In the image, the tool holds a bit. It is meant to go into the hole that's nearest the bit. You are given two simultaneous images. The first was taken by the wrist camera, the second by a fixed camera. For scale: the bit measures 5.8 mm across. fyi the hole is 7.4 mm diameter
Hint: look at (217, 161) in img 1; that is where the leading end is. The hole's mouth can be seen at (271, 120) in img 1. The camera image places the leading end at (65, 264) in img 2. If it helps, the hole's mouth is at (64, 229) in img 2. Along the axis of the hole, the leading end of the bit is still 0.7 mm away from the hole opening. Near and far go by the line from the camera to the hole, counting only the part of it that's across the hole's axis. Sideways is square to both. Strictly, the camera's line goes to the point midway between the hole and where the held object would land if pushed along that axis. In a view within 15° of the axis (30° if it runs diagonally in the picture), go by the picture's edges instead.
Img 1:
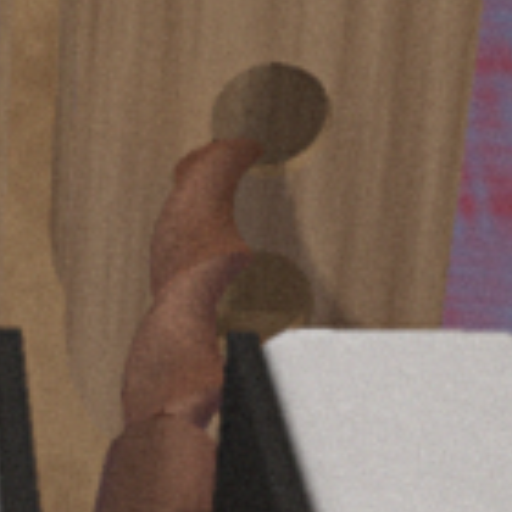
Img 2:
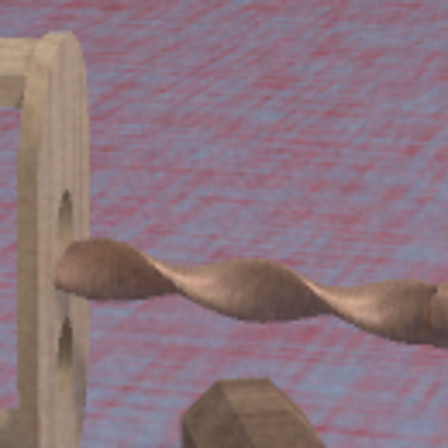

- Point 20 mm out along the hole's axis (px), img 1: (328, 261)
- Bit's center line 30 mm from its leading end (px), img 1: (175, 412)
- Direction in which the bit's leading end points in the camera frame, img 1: [0.18, -0.44, 0.88]
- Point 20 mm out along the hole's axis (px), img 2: (279, 238)
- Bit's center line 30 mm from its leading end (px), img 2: (380, 307)
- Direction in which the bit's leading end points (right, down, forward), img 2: [-0.97, -0.10, 0.24]
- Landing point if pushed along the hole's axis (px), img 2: (58, 264)
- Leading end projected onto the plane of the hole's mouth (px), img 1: (216, 157)
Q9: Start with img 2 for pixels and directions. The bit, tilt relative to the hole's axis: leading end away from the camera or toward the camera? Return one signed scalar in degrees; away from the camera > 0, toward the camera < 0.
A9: +10
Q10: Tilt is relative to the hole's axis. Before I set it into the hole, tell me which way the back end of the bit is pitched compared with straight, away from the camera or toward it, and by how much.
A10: Toward the camera by 10°
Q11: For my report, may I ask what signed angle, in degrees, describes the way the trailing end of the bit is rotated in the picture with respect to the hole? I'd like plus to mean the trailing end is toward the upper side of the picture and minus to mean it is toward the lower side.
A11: -5°
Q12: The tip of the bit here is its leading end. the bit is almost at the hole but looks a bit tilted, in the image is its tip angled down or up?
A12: its tip is angled up.
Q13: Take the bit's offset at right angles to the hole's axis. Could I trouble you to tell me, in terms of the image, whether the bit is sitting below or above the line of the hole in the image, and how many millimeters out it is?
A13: Below, 3 mm
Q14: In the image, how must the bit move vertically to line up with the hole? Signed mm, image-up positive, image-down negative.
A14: +3 mm
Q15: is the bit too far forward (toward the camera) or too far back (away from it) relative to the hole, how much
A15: too far forward, 2 mm
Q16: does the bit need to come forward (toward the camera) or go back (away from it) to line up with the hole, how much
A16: back, 2 mm
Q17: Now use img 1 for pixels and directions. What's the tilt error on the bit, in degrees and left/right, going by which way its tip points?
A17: 11° right
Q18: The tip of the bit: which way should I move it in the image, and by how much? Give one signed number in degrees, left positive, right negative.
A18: 11°
